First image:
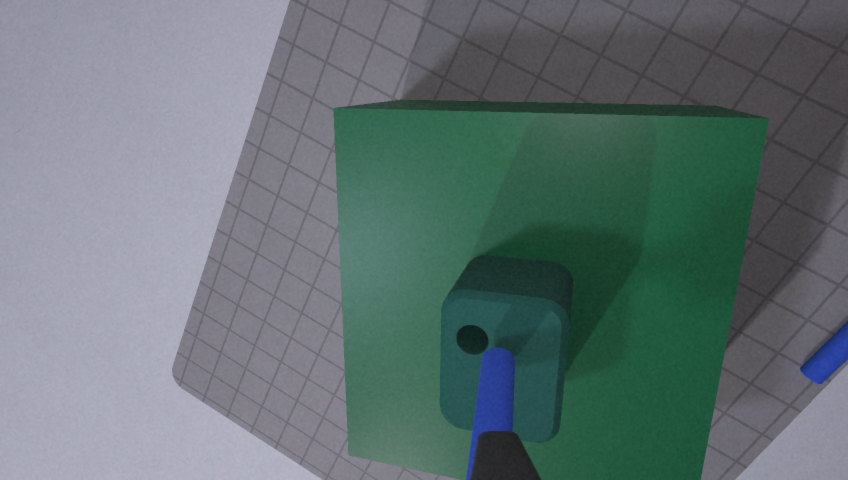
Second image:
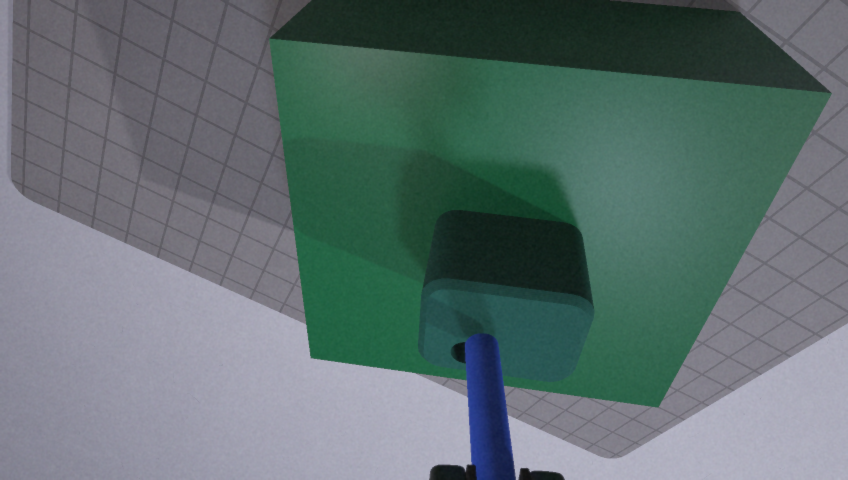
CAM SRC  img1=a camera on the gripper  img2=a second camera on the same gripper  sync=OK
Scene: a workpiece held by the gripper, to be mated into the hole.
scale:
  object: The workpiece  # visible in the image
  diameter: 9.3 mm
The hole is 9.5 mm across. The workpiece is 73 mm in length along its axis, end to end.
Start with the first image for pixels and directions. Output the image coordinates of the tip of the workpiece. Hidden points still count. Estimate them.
(498, 360)
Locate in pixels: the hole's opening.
(472, 339)
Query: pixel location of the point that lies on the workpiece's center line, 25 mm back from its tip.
(493, 421)
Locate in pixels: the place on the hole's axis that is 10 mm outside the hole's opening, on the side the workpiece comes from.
(464, 356)
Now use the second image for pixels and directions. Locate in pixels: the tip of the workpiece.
(481, 343)
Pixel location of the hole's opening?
(466, 353)
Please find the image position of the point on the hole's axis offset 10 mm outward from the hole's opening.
(464, 381)
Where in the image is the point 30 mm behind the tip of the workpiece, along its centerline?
(489, 434)
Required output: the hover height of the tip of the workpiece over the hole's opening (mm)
3.0 mm
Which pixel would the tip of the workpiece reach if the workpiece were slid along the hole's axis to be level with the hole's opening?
(482, 335)
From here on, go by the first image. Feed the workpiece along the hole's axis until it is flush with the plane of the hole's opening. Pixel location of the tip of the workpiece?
(500, 355)
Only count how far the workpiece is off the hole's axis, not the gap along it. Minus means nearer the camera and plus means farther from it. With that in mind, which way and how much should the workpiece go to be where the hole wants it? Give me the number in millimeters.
-1.0 mm
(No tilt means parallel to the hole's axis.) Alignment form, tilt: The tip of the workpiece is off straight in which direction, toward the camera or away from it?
The tip is off straight by 4° toward the camera.
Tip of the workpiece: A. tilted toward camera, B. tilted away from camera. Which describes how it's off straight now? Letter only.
A
